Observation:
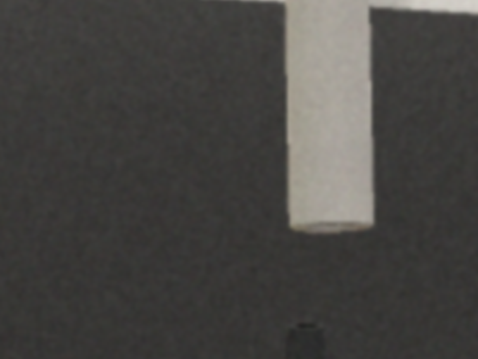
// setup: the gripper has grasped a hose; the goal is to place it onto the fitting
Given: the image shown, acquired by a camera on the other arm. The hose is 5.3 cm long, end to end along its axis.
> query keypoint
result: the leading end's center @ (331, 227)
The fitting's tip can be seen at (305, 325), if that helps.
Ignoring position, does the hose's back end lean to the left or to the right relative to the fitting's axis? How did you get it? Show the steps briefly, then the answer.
Leading end at (331, 227)
20 mm back along its center line: (328, 75)
If it were straight, that would be at (334, 69)
The difference has a component of 6.0 px to the left
At about 7.83 px/mm, that's 6.0 / 7.83 = 0.8 mm
Its back end leans asin(0.8 / 20) = 2° that way, so its leading end points to the right
Final answer: Left
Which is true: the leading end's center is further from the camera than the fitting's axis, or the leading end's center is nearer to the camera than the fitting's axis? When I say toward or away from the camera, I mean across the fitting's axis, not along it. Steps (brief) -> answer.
Leading end at (331, 227), fitting at (305, 325)
Gap along the axis ≈ 12.4 mm
Pushed straight on, it lands at (329, 321)
Its miss has a component of 4.5 px further from the camera
Scale that way ≈ 1.55 px/mm
Offset = 4.5 / 1.55 = 2.9 mm
Final answer: Further
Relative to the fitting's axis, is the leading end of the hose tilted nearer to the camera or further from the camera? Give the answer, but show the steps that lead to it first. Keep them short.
If it were straight, the hose would be seen about 85° from end-on
It's seen about 96° from end-on
Its back end leans 96 - 85 = 11° further from the camera, so its leading end points nearer to the camera
Final answer: Nearer
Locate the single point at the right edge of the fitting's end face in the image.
(324, 326)
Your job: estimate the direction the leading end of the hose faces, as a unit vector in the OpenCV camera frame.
[0.02, 1.00, -0.04]
